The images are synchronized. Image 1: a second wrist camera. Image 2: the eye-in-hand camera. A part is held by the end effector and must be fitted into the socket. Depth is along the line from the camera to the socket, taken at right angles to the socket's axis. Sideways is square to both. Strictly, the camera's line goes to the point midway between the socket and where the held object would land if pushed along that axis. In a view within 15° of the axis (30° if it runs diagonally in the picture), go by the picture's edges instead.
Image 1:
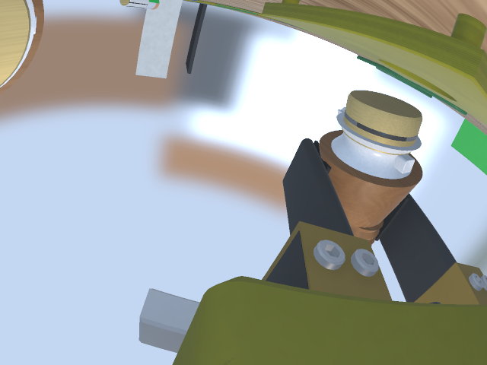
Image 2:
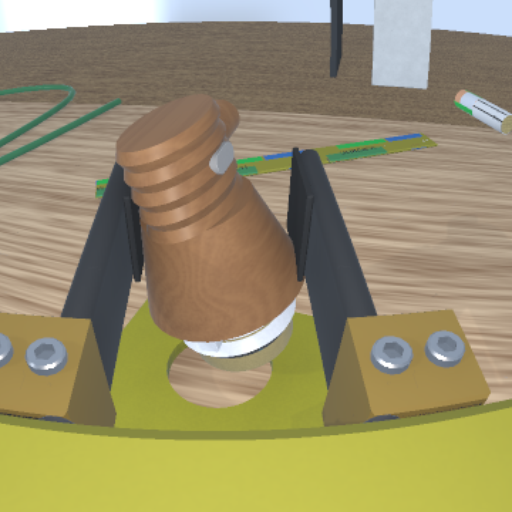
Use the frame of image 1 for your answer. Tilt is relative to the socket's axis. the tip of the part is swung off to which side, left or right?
left

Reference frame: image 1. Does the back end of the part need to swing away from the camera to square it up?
No

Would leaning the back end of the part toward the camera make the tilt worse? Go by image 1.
No

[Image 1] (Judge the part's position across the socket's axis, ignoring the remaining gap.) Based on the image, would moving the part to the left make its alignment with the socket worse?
Yes

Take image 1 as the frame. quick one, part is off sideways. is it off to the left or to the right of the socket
to the left

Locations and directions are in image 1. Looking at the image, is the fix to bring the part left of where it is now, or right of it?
The fix is to bring it right.
